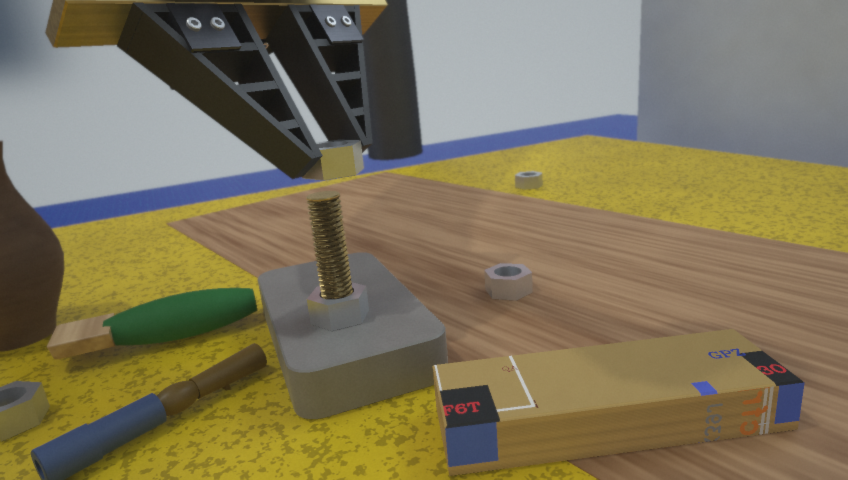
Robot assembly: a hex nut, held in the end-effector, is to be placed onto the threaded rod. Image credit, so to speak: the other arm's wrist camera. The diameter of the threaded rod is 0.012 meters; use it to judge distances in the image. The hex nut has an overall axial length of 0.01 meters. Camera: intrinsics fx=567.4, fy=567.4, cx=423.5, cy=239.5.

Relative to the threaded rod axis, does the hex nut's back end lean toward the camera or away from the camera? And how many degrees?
0°
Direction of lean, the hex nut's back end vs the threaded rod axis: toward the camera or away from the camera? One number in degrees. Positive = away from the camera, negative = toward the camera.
0
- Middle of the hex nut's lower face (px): (333, 173)
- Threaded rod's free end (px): (322, 194)
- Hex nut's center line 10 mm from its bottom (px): (329, 145)
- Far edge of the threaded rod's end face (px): (322, 191)
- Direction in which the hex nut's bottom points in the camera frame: [0.08, 0.95, 0.31]
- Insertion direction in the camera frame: [0.08, 0.95, 0.31]
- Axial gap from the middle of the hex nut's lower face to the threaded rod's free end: 6.0 mm
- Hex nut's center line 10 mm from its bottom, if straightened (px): (329, 145)
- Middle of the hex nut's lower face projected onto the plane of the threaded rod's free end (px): (335, 190)
